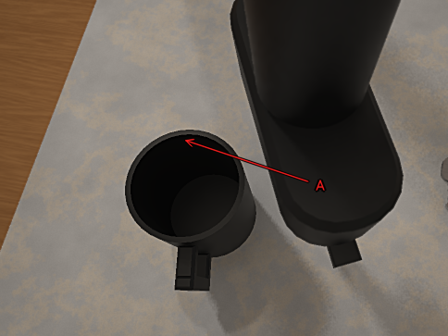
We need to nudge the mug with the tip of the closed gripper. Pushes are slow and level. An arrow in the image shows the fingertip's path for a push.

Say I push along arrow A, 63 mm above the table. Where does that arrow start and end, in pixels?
From (308, 181) to (185, 140)

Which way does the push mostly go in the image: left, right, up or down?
left

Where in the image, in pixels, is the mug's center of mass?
(202, 210)

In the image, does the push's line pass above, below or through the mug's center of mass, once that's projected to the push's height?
Above it

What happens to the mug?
It slides, and turns counterclockwise by about 35° (seen from above).
